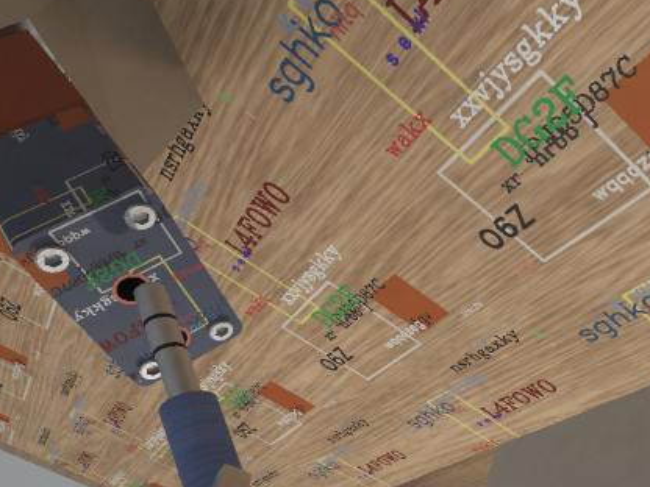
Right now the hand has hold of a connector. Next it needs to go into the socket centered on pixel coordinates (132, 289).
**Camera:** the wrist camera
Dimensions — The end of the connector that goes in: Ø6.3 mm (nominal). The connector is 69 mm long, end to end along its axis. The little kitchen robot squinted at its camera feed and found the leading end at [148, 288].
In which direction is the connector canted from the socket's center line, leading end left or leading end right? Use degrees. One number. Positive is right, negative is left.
+12
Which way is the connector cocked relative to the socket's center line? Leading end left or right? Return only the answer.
right
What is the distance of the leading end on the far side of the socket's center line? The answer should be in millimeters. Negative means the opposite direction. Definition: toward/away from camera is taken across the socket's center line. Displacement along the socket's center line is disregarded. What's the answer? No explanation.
-6.4
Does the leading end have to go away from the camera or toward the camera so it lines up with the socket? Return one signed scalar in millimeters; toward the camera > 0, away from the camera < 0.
-6.4
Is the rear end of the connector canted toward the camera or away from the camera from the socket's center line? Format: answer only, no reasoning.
away
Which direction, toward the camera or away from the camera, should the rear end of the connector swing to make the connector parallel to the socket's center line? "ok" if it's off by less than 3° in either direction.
toward
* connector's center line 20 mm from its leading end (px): [174, 364]
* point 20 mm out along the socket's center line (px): [164, 337]
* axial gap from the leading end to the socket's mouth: 11.2 mm
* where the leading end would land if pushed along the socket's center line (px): [130, 262]
